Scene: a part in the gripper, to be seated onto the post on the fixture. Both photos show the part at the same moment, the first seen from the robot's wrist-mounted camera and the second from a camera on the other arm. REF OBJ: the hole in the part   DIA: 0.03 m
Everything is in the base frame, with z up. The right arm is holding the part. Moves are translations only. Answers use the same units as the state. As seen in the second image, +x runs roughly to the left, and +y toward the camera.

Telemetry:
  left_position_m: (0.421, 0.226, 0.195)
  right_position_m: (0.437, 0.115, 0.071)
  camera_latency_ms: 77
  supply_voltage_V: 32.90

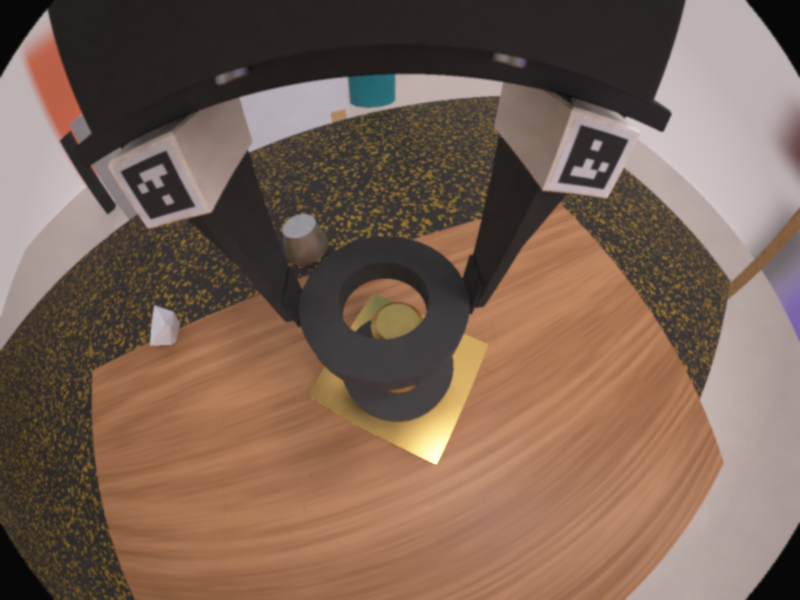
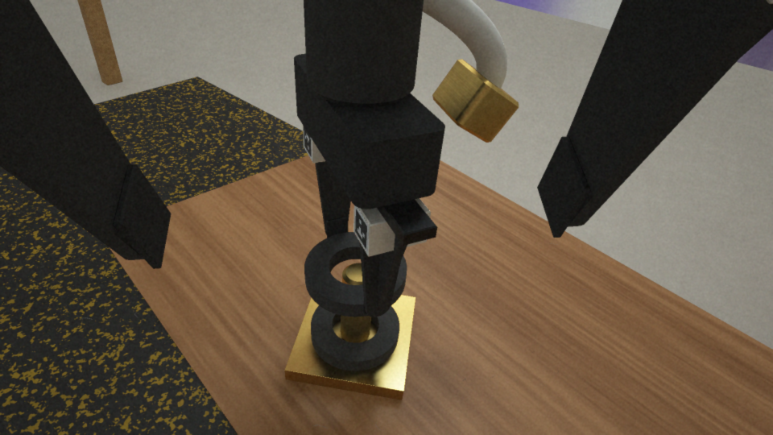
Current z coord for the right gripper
0.071
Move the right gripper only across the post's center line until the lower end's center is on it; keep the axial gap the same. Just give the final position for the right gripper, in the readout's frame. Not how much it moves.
(0.436, 0.109, 0.071)
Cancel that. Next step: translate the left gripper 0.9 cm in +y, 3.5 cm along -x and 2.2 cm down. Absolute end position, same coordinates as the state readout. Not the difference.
(0.386, 0.235, 0.173)
